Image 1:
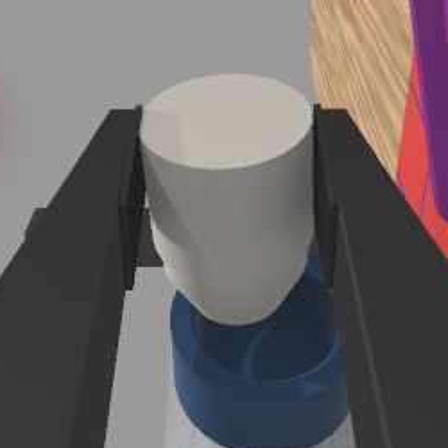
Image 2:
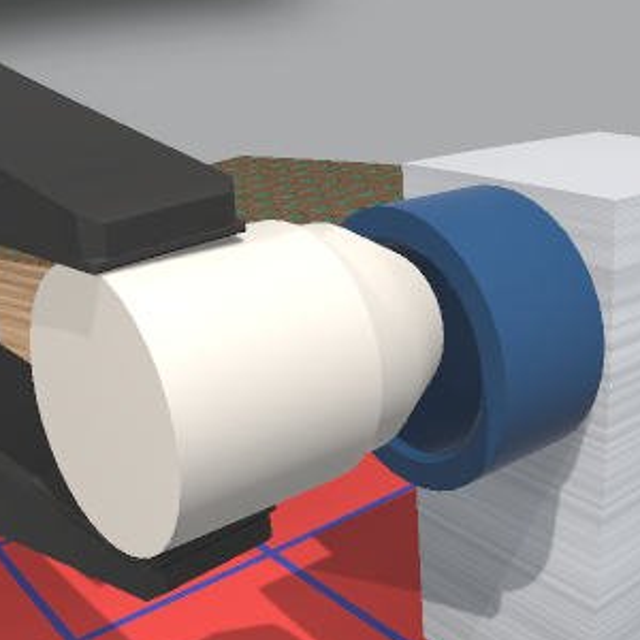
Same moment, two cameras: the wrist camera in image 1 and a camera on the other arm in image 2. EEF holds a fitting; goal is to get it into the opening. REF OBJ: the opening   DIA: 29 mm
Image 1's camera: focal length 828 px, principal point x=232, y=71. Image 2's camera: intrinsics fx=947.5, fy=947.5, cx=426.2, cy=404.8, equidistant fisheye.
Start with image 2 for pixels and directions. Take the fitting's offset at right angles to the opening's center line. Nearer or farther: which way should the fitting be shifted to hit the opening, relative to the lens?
Farther

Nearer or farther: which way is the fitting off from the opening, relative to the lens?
Nearer

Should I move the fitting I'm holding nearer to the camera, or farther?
I should move it farther.

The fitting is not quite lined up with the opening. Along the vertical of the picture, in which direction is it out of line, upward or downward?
Upward

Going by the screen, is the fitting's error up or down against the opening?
The error is up on the screen.

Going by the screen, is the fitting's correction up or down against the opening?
The correction is down on the screen.

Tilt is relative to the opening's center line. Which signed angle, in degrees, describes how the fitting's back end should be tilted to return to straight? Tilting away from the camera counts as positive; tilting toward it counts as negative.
+7°
